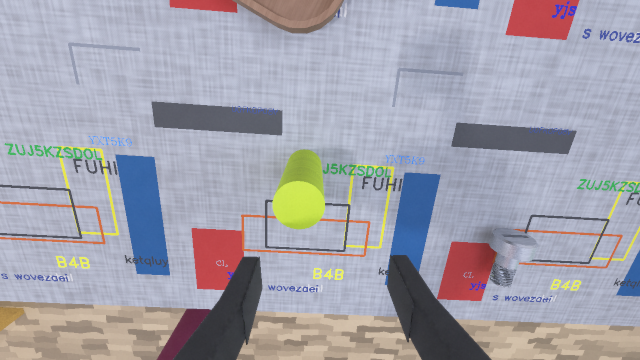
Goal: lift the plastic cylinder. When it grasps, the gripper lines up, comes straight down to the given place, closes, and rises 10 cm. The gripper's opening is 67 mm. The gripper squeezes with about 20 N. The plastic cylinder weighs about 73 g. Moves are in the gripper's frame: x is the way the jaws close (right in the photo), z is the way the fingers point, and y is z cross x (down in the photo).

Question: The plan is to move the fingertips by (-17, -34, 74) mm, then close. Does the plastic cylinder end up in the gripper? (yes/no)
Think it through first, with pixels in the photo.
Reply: Open fingertips: (254, 170) and (344, 170)
Their height above the table: 57 mm
Way in: clear.
The fingers overlap it by 37 mm from their tips.
Width at the pads: 32 mm
Once gripped, the pads press on it about 10° from head-on.
Weight: about 73 g
Center of mass: (302, 181), 11 mm horizontally from the middle of where it's gripped
The pads can hold that.
Answer: yes
